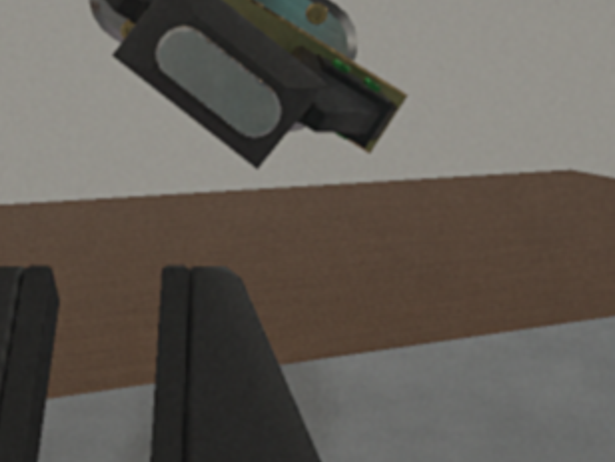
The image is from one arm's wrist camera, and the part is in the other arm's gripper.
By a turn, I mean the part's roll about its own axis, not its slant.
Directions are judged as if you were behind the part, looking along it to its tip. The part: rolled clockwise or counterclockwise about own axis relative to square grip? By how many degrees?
7° counterclockwise
